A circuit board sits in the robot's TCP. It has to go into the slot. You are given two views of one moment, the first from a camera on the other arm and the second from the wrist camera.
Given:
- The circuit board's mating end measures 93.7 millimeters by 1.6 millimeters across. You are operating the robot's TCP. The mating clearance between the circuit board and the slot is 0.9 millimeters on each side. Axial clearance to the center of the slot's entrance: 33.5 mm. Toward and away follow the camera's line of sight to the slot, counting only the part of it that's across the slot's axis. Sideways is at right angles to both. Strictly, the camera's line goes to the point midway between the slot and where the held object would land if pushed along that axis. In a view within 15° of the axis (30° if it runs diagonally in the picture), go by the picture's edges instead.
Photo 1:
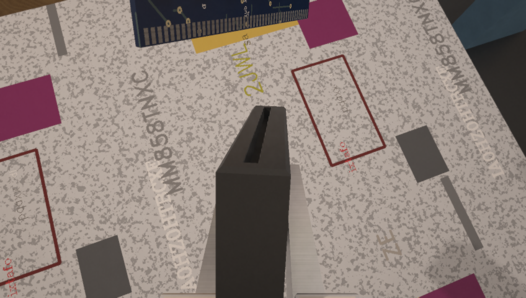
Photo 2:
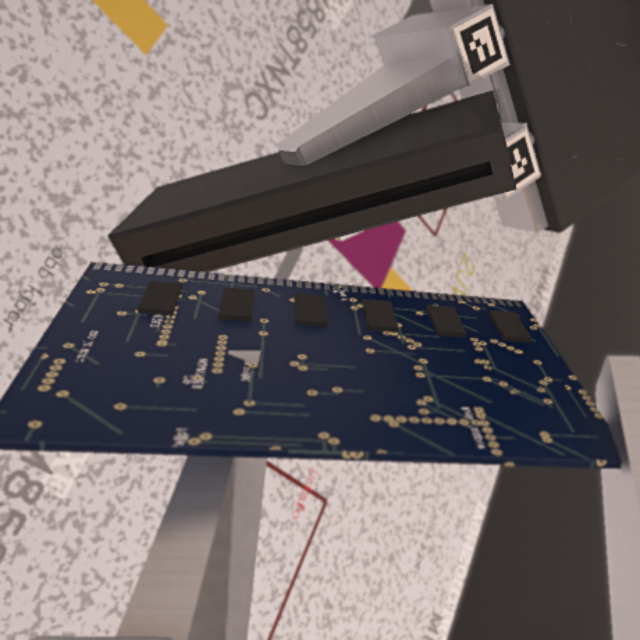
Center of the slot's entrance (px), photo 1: [262, 124]
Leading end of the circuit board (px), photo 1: [250, 28]
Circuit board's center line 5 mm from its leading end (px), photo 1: [250, 12]
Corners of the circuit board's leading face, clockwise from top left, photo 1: [144, 45], [302, 18], [305, 19], [149, 46]
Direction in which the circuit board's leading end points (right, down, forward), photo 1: [-0.04, 0.89, 0.45]
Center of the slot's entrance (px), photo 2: [311, 217]
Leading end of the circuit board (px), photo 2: [322, 285]
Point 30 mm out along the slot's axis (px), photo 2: [289, 267]
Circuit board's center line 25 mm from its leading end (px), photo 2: [327, 335]
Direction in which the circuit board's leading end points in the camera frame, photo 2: [-0.20, -0.44, 0.88]
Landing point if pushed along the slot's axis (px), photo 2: [341, 228]
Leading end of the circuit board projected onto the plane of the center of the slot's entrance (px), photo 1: [247, 127]
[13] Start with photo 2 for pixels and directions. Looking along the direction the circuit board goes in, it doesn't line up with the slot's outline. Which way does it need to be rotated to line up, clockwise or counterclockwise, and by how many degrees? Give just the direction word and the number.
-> counterclockwise 26
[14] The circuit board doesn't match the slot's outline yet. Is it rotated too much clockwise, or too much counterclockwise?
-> It's rotated too much clockwise.
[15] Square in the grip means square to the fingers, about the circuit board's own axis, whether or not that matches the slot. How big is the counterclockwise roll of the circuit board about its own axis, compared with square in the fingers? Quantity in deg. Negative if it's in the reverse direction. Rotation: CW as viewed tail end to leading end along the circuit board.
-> -9
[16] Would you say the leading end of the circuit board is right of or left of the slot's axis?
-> Right
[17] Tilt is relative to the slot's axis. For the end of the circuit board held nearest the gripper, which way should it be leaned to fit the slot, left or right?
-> left
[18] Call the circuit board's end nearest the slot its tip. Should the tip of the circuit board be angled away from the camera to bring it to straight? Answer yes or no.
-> no
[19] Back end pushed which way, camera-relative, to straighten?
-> Away from the camera.
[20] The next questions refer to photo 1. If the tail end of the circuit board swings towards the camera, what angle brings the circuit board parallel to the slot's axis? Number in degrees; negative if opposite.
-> -12
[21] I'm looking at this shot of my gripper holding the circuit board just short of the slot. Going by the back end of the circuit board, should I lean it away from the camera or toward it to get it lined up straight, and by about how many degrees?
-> Away from the camera, 12°
